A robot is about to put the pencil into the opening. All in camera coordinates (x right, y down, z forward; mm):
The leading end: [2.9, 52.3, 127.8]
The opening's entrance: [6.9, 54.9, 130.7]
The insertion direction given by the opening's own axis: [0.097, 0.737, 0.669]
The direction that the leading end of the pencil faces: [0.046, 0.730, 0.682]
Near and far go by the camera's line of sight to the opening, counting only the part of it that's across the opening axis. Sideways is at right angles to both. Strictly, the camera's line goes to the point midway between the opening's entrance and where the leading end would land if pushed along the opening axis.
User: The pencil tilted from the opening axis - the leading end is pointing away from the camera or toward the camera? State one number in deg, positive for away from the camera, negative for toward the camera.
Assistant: 1
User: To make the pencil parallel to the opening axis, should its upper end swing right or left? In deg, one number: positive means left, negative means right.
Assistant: 3
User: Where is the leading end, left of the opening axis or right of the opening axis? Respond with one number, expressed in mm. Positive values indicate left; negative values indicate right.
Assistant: 3.6
